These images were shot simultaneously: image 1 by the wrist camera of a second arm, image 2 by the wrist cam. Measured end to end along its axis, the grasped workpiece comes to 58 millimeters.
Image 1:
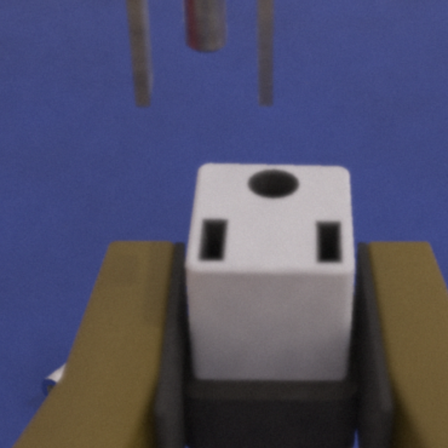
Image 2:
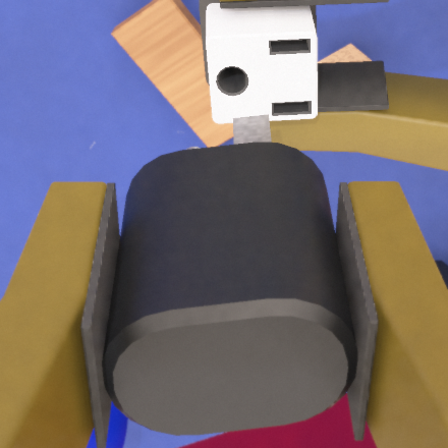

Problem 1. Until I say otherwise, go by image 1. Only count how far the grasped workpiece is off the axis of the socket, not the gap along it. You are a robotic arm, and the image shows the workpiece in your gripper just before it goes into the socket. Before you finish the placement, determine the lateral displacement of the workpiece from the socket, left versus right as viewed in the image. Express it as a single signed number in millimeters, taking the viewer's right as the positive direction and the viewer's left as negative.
-7 mm

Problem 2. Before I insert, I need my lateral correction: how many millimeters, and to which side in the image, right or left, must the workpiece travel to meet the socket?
7 mm, right

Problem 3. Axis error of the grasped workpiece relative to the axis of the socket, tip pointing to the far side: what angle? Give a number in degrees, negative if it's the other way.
0

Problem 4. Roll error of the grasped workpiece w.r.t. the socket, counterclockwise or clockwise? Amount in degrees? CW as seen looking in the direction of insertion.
4 deg counterclockwise

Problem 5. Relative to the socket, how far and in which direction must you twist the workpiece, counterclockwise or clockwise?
Twist it 4° clockwise.

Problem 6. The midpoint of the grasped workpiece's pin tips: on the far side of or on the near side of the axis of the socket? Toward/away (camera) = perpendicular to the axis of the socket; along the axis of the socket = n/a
far side

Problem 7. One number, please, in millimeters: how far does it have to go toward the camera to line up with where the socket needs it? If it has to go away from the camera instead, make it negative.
+8 mm
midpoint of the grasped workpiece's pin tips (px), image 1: (205, 70)
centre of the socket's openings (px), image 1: (272, 213)
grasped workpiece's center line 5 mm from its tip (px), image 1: (203, 28)
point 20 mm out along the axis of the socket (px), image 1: (272, 53)
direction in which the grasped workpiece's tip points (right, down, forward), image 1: [-0.05, 0.76, 0.64]
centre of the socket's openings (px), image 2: (263, 79)
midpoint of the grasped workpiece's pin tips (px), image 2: (226, 153)
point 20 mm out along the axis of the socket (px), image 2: (268, 130)
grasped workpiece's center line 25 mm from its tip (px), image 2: (228, 232)
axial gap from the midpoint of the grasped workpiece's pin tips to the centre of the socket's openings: 14 mm
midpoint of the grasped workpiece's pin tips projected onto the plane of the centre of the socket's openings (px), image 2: (226, 117)
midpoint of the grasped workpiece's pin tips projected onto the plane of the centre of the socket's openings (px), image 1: (210, 174)
